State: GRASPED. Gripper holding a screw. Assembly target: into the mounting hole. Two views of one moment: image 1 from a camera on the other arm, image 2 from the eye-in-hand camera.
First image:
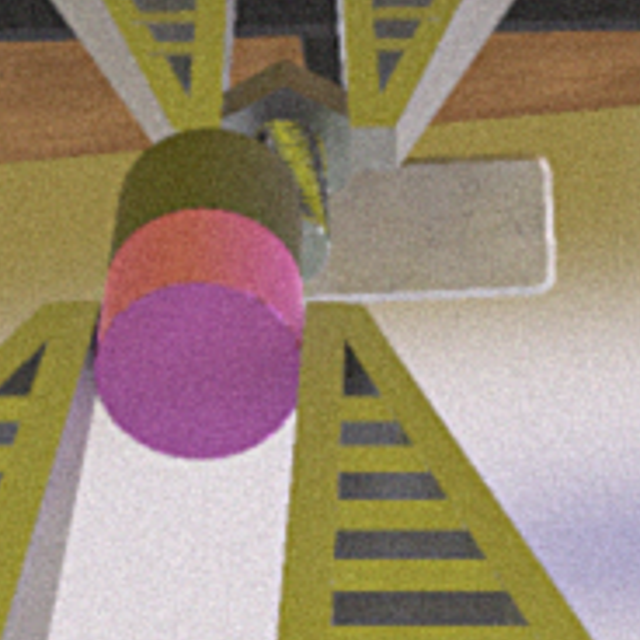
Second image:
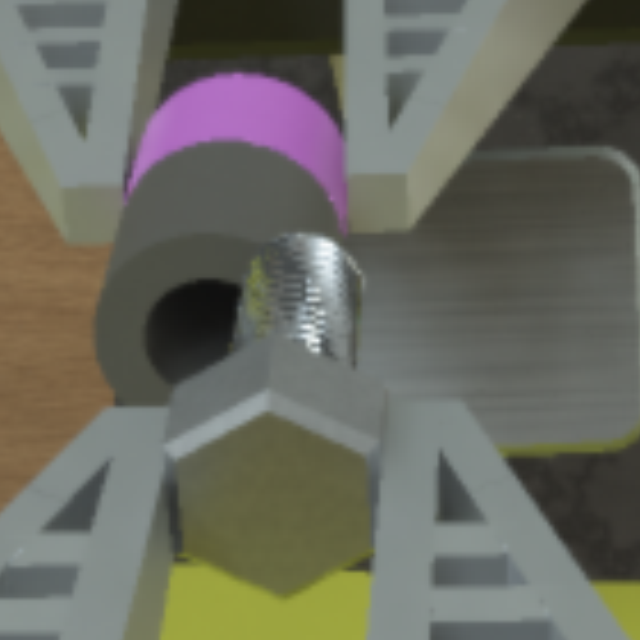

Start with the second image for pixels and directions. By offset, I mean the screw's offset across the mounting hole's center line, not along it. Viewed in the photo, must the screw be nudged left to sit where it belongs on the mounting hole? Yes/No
Yes
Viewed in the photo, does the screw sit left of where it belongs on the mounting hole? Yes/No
No
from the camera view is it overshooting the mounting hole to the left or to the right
to the right
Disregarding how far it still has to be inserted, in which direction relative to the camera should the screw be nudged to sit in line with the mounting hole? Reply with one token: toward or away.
away
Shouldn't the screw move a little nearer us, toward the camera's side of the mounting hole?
No
